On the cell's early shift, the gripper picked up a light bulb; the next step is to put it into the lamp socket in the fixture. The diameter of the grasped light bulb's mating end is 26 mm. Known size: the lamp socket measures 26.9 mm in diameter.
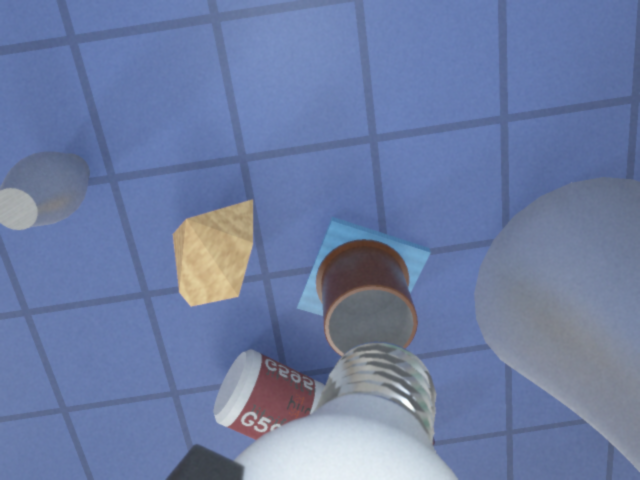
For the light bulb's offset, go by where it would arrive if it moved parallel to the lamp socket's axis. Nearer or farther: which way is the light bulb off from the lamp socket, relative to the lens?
Nearer
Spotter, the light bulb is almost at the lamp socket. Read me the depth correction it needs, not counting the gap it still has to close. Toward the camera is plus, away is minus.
-10.0 mm
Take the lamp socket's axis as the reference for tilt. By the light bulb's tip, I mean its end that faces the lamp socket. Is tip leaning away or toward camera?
away
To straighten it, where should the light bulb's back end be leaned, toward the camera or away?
It should be leaned away from the camera.
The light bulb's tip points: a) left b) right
b
